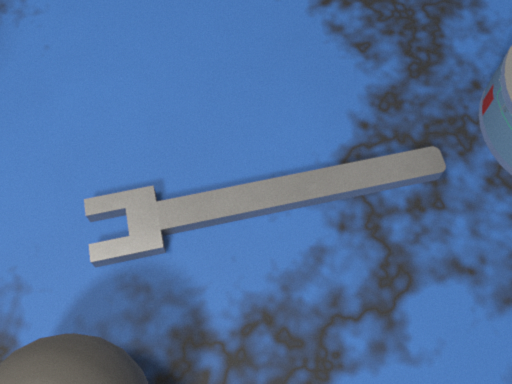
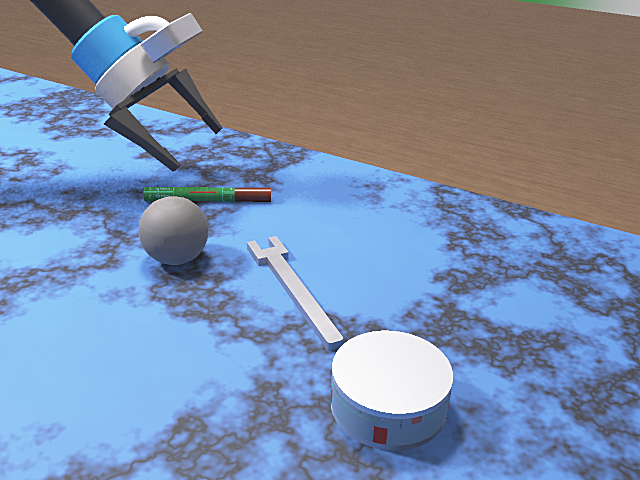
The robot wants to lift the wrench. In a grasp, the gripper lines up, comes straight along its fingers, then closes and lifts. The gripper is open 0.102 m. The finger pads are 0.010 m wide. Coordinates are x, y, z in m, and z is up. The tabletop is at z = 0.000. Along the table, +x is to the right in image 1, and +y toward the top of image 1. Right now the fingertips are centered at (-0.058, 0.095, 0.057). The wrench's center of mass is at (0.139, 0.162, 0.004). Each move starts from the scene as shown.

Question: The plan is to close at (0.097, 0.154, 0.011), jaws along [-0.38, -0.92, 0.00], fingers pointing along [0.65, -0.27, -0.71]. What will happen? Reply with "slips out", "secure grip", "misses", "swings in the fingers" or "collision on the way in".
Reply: slips out

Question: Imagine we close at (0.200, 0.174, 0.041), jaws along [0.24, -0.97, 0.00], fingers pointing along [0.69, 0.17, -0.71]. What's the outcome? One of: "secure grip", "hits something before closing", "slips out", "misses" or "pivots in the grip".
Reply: misses

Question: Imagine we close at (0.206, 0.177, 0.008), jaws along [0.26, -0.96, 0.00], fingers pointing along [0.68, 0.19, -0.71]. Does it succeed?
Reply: Yes

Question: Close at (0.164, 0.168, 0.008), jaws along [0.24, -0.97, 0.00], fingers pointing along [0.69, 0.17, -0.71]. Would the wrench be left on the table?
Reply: No.

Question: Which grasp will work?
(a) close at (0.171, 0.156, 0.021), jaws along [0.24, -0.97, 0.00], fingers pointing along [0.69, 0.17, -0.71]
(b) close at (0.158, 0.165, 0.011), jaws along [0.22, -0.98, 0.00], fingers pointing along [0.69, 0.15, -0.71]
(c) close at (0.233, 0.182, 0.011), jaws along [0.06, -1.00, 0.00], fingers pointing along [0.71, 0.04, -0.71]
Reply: (b)
